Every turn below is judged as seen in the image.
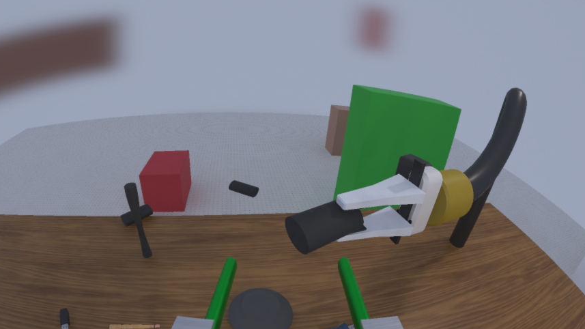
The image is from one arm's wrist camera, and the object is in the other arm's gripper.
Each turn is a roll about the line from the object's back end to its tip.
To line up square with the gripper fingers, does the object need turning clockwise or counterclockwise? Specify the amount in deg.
25° counterclockwise
